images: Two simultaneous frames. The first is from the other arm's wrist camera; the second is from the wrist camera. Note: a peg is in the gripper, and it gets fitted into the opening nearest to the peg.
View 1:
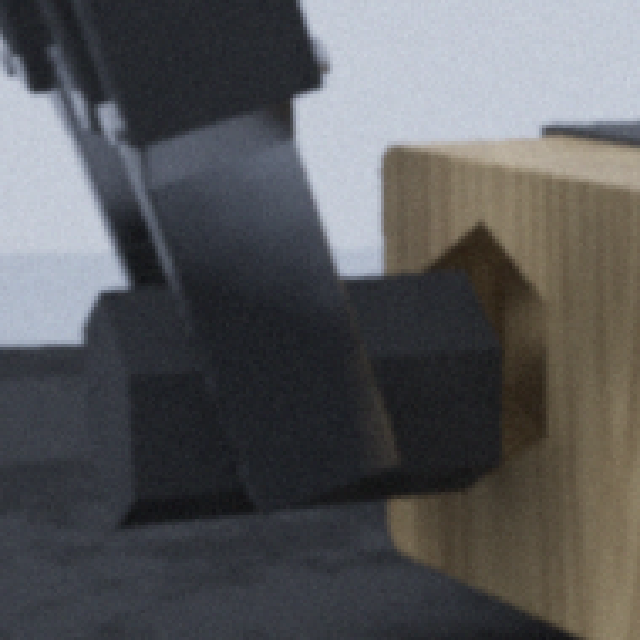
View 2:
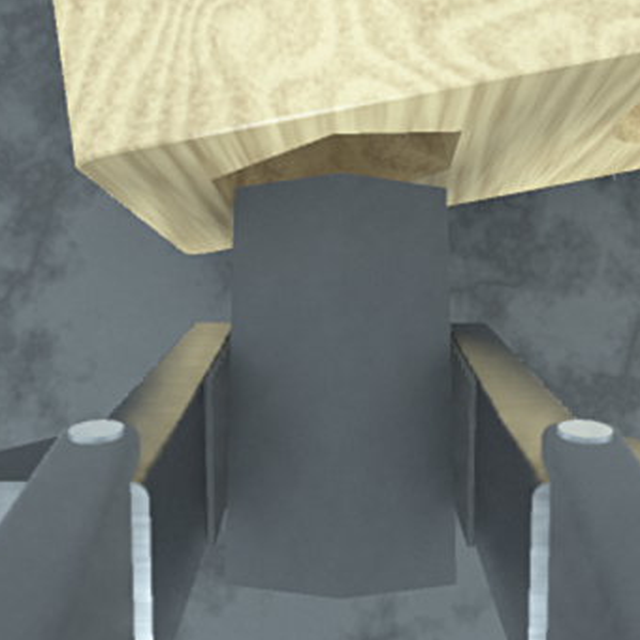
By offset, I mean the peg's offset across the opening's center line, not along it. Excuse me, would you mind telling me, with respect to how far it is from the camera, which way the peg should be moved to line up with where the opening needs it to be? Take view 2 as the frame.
Nearer the camera
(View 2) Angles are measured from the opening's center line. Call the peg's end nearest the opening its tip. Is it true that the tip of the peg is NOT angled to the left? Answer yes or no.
yes
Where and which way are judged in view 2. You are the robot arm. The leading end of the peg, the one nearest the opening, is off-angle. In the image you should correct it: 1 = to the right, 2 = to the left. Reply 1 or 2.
2
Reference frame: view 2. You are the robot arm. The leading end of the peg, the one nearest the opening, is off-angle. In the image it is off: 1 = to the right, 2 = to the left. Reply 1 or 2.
1
